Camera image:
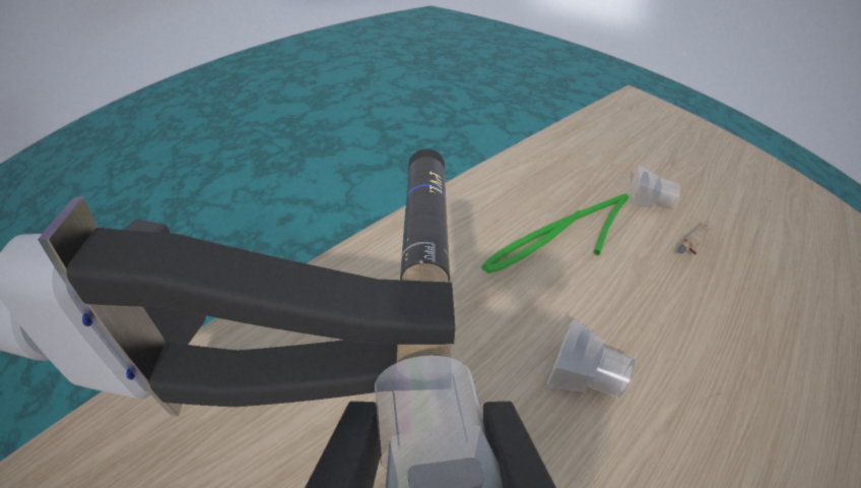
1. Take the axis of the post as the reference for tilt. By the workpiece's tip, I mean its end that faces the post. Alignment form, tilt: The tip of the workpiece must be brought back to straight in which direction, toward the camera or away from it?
The tip must be brought back 3° toward the camera.

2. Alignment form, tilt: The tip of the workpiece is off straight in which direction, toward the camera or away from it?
The tip is off straight by 3° away from the camera.

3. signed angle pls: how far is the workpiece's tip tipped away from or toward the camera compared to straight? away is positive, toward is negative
+3°

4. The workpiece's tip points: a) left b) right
a

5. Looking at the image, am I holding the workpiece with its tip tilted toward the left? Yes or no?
Yes

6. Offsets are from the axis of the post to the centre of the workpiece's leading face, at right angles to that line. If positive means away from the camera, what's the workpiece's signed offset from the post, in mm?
-3.1 mm

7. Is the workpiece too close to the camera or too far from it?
Too close
